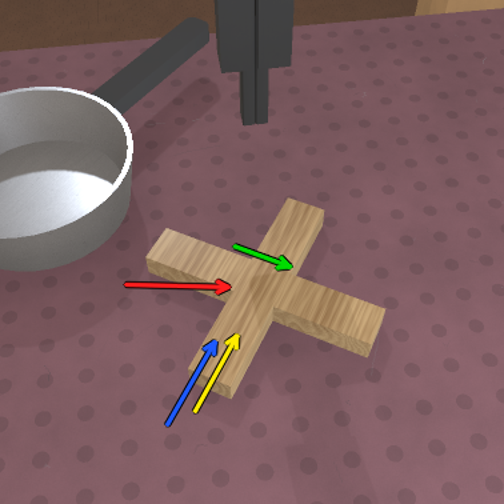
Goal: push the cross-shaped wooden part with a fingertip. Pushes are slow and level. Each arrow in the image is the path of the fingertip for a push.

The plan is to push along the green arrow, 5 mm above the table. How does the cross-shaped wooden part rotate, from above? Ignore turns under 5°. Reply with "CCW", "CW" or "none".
CW

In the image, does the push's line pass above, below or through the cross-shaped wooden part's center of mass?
Above it

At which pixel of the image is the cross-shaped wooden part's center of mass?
(262, 289)

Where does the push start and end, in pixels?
From (235, 246) to (289, 266)
